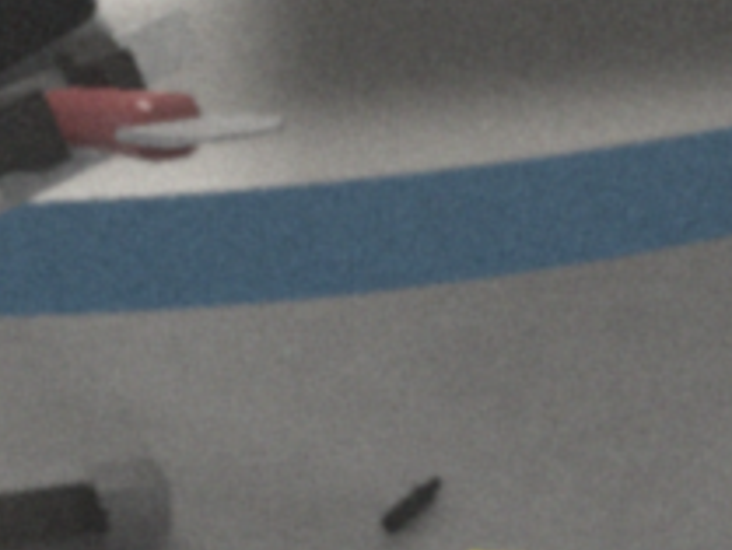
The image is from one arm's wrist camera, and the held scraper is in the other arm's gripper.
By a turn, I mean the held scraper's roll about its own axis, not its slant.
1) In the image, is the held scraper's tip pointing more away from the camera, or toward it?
toward

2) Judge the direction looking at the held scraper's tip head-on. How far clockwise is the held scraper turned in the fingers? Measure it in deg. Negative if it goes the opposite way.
18

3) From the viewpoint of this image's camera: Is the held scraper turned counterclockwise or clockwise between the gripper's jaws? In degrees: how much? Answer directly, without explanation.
18° clockwise

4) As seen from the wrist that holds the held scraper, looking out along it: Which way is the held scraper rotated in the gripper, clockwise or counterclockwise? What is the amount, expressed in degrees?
18° counterclockwise
